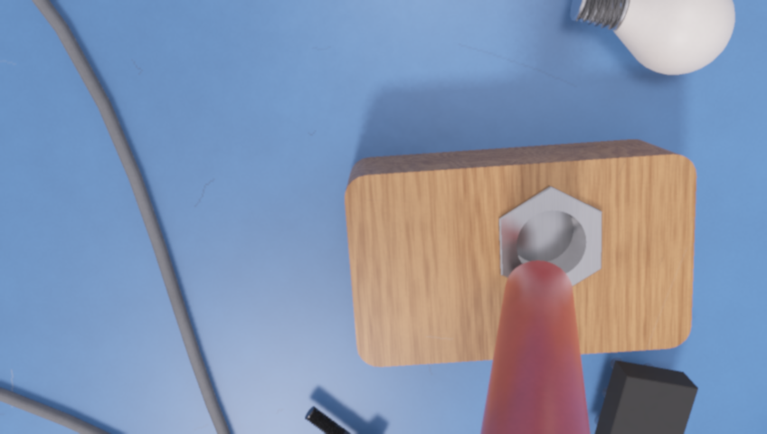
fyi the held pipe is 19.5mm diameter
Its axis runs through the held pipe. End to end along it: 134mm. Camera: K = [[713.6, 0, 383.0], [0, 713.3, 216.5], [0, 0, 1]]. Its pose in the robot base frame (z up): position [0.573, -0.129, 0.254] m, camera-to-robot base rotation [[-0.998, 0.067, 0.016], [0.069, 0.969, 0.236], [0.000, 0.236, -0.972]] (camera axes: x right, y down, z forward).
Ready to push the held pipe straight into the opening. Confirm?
No. Swing the held pipe's tail end 12° right, pivoting on its tip. Move the held pipe 6.0 mm right and 11.1 mm up in the image. Then guide it straight in.
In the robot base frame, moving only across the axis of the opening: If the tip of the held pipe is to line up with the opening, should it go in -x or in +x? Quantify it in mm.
6.7 mm -x
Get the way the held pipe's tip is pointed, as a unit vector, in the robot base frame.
[-0.21, 0.03, -0.98]
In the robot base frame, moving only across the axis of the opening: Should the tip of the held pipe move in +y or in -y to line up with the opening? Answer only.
-y
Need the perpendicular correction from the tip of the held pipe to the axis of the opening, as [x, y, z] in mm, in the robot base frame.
[-6.7, -10.7, 0.0]
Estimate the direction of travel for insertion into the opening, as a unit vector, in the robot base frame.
[0.00, 0.00, -1.00]
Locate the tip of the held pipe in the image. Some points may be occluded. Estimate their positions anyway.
(538, 292)
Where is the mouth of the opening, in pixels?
(551, 244)
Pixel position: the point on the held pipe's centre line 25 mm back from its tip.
(537, 323)
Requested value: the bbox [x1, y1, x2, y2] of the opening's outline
[516, 210, 586, 277]
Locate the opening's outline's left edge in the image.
(516, 244)
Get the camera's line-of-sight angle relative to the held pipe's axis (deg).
19
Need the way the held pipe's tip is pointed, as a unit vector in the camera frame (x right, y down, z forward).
[0.21, -0.22, 0.95]
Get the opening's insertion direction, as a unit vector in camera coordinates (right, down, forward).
[0.00, -0.24, 0.97]
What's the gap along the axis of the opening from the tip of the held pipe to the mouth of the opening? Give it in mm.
12.3 mm
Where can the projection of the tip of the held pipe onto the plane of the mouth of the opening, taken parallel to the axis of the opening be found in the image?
(530, 279)
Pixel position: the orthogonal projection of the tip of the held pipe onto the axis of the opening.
(561, 256)
